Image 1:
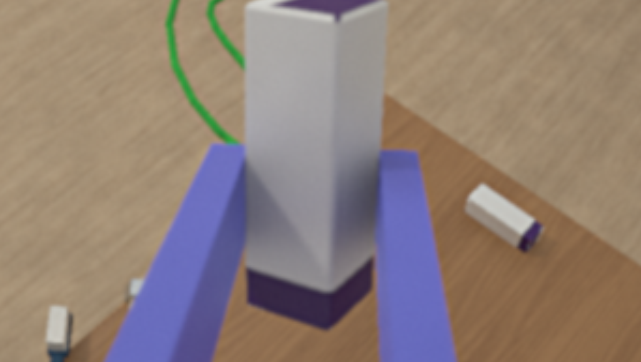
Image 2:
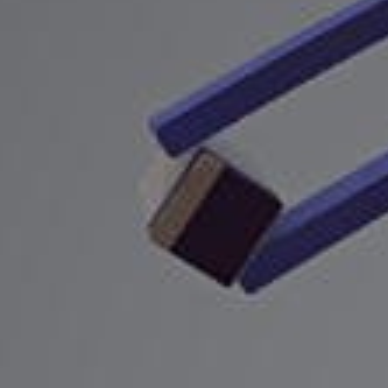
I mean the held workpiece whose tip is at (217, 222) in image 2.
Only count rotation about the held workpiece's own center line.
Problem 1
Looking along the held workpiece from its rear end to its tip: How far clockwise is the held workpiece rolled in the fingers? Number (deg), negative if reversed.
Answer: +27
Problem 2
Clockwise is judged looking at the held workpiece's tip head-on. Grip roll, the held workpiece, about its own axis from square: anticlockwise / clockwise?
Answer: Anticlockwise
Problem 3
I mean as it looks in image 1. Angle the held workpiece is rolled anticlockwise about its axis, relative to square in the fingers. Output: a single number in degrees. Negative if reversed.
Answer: -27
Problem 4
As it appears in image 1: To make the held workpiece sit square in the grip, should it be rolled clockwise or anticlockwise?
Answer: Anticlockwise
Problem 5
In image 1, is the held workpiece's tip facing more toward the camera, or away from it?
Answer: Away
